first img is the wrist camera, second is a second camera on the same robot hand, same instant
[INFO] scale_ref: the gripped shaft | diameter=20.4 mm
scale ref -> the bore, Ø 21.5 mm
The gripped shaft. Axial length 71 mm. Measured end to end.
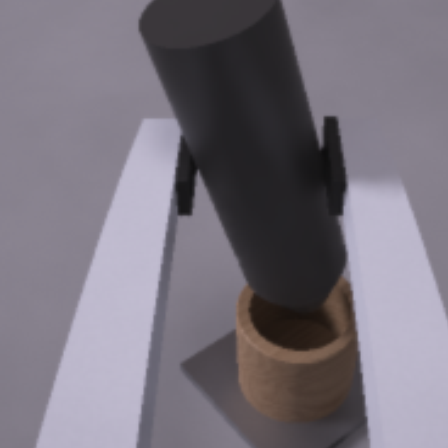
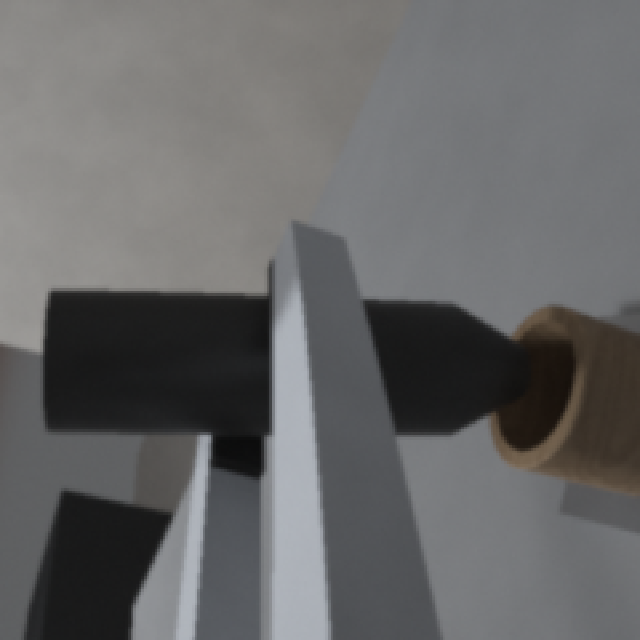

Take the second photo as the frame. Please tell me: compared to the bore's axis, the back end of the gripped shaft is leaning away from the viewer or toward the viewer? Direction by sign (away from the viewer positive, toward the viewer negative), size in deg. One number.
4
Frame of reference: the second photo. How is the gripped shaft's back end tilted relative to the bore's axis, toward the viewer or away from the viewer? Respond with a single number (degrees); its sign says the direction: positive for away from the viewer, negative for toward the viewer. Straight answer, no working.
4
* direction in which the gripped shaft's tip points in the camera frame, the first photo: [0.24, 0.70, 0.68]
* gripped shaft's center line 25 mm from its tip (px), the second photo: (367, 367)
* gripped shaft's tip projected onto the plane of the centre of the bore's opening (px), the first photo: (306, 306)
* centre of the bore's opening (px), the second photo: (533, 385)
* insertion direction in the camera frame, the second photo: [0.93, 0.24, 0.26]
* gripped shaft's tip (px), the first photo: (307, 296)
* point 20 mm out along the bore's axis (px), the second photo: (426, 353)
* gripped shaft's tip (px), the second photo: (518, 371)
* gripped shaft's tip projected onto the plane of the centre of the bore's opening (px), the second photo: (536, 376)
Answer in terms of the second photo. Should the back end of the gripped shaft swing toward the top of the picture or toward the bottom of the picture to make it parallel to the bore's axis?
up
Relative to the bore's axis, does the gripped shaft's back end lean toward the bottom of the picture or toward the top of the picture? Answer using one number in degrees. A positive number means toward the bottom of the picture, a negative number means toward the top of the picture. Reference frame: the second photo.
14
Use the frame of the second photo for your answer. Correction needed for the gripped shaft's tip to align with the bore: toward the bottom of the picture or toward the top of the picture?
down
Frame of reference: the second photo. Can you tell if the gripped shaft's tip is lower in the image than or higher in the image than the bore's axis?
higher
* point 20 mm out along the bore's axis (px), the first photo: (304, 244)
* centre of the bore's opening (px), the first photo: (300, 309)
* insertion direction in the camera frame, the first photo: [0.00, 0.76, 0.65]
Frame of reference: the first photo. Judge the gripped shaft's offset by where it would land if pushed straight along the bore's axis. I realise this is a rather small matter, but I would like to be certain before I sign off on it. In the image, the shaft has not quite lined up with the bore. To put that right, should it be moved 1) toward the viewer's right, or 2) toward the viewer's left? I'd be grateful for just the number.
2
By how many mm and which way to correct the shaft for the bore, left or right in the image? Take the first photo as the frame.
1.3 mm left
